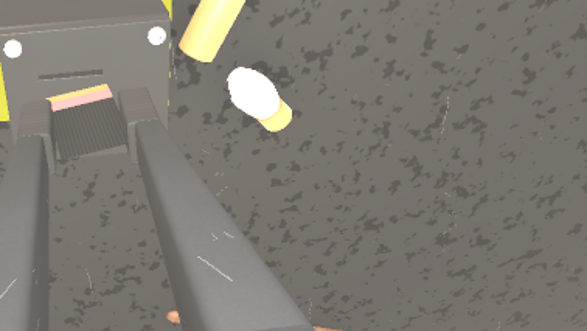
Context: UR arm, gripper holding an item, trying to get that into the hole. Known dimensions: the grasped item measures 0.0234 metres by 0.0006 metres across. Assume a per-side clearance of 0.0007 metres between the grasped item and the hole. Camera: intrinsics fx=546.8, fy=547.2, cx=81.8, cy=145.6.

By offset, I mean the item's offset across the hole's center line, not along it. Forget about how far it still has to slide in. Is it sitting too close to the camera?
No

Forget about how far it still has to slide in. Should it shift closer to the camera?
Yes

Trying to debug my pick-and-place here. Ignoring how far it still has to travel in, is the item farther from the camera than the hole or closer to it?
Farther

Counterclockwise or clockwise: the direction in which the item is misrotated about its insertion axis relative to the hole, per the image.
counterclockwise

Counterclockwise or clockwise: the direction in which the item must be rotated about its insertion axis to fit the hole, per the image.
clockwise

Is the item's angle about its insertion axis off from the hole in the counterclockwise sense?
Yes.

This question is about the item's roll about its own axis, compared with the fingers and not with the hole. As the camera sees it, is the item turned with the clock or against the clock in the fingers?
against

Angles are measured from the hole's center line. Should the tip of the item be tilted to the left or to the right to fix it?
The tip should be tilted to the right.

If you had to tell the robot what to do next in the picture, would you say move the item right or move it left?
I'd say move it left.

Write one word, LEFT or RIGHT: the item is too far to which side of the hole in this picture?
RIGHT

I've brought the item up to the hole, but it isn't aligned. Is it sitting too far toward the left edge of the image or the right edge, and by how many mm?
The right edge, 1 mm
